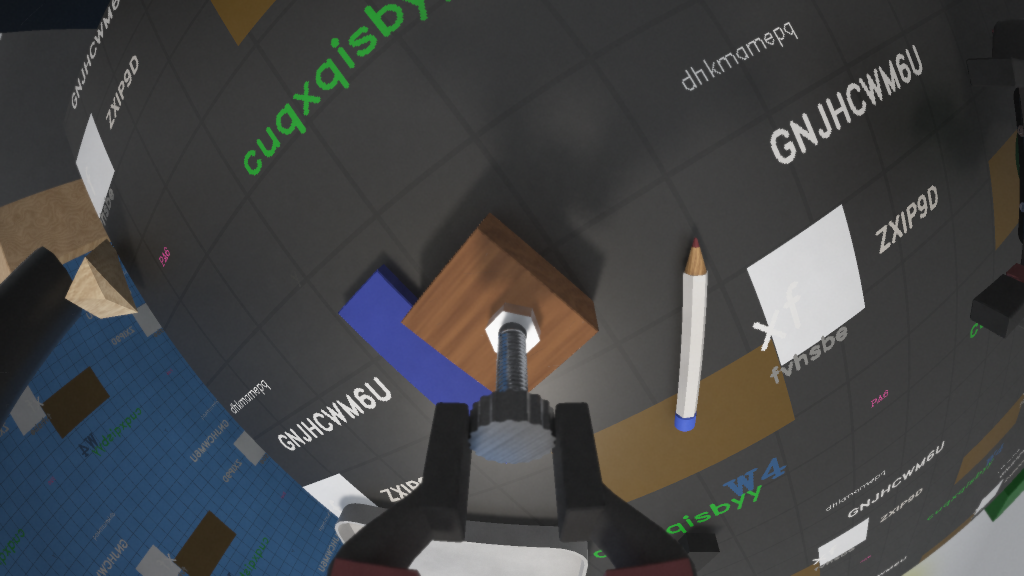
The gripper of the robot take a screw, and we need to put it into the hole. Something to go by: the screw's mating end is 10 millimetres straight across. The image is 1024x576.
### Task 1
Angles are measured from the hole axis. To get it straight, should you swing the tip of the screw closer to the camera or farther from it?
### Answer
farther

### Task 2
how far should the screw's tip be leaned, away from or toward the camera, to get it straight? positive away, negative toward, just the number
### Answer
+13°

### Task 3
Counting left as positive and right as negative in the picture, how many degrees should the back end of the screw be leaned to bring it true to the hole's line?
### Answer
9°

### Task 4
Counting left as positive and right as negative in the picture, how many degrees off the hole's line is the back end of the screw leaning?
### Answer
-9°

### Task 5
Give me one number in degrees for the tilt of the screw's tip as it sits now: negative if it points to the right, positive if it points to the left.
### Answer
+9°
